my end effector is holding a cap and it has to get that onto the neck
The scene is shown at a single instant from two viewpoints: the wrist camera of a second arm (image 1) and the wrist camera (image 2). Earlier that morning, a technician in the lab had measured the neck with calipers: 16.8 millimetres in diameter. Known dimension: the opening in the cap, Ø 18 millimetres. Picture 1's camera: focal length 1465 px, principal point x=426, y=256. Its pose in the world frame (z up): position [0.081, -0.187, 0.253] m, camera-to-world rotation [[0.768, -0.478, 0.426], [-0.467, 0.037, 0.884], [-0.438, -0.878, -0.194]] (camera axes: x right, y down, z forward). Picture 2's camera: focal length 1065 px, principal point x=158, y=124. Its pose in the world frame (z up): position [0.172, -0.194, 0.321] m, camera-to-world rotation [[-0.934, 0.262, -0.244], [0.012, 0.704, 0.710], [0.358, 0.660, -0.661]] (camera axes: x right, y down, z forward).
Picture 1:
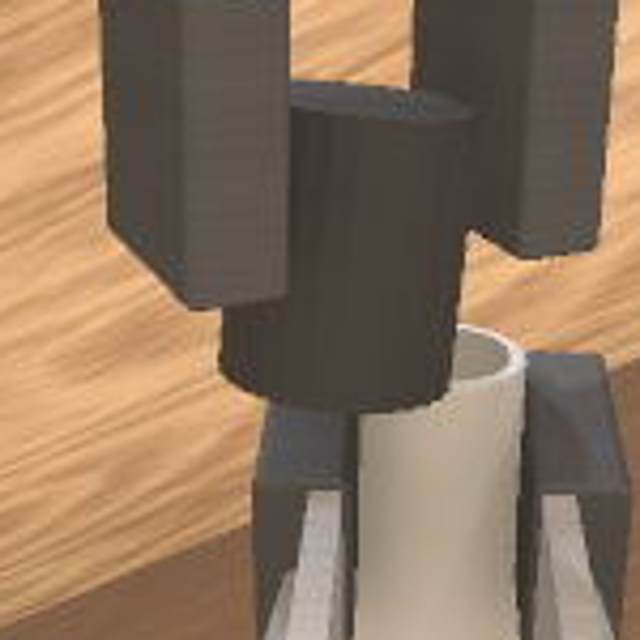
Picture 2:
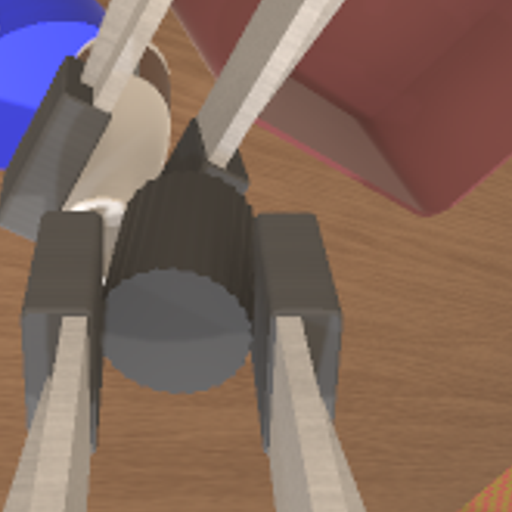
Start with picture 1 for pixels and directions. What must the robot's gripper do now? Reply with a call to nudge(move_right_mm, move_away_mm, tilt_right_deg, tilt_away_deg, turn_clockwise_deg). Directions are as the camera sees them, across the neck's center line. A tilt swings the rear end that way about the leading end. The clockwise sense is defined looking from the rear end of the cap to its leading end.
nudge(10.8, 9.8, -4, -6, 0)
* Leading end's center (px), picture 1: x=334, y=373
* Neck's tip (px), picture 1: x=444, y=353
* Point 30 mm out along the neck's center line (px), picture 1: x=457, y=65
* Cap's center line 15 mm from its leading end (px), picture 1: x=349, y=221
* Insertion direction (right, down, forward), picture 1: [-0.04, 0.94, 0.34]
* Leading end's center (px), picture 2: x=189, y=229
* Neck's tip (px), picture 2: x=104, y=242
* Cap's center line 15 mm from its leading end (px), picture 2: x=181, y=284
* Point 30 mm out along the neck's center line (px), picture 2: x=93, y=353
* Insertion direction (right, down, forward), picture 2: [0.00, -0.42, 0.91]
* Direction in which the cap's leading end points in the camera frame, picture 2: [0.11, -0.46, 0.88]
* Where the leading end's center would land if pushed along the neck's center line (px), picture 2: x=189, y=224
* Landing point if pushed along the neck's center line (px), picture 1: x=334, y=390

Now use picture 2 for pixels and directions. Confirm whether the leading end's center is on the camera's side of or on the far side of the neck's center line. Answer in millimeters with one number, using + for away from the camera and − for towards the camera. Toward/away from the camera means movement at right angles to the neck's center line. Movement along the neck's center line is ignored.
-4.0

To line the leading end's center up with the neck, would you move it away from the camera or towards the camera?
Away
